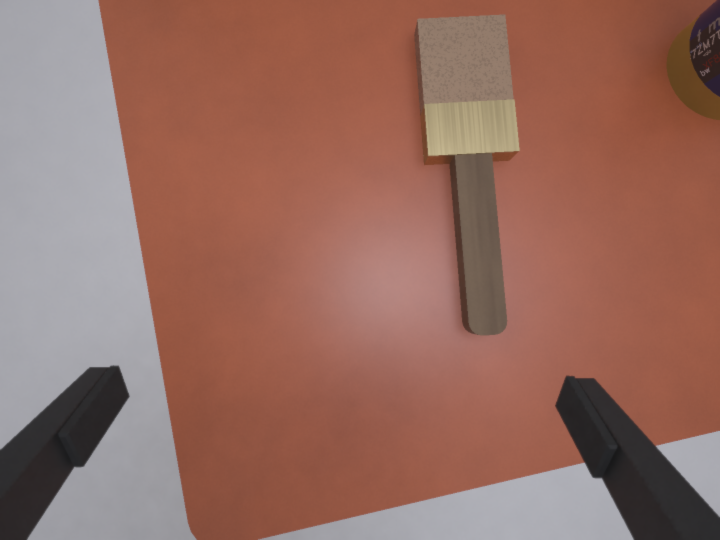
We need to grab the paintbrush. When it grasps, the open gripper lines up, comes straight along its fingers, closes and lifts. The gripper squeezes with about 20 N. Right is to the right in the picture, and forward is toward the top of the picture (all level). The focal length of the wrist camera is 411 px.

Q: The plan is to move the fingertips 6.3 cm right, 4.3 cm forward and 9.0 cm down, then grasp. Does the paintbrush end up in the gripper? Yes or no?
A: Yes
